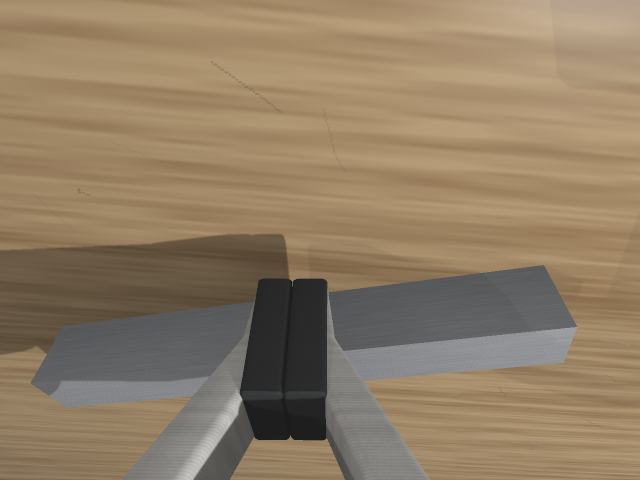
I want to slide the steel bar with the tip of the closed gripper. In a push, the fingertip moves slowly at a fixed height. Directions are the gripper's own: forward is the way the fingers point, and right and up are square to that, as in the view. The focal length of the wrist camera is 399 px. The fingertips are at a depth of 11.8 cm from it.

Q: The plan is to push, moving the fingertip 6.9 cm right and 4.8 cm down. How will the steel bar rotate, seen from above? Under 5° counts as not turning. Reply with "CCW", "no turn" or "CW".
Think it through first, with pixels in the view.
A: The push goes from (295, 307) to (488, 385).
In the view, it goes mostly right.
The center of mass is at (285, 342). Projected to the push's height, it's at (283, 361).
The push's line passes above the center of mass.
Pushing right, above the center of mass, turns it clockwise.
Answer: CW
